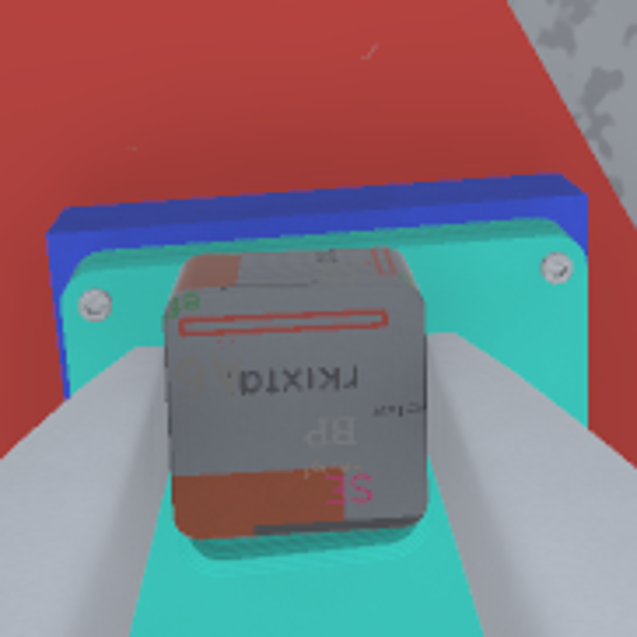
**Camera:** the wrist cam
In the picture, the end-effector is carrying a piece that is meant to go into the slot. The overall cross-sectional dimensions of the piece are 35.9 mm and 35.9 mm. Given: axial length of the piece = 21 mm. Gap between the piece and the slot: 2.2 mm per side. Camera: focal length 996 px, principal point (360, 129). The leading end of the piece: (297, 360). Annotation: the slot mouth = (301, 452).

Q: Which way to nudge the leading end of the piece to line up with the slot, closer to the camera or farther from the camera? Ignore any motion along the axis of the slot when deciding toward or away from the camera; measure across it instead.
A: Farther
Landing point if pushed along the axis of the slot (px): (295, 342)
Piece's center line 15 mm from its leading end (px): (298, 398)
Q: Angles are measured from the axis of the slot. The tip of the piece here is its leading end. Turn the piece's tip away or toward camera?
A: toward
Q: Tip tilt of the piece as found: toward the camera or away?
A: As found, the tip is tilted 3° away from the camera.
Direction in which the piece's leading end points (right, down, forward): [-0.07, -0.14, 0.99]
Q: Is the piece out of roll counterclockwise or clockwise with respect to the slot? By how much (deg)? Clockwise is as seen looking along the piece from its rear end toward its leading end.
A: 2° clockwise
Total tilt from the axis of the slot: 3°
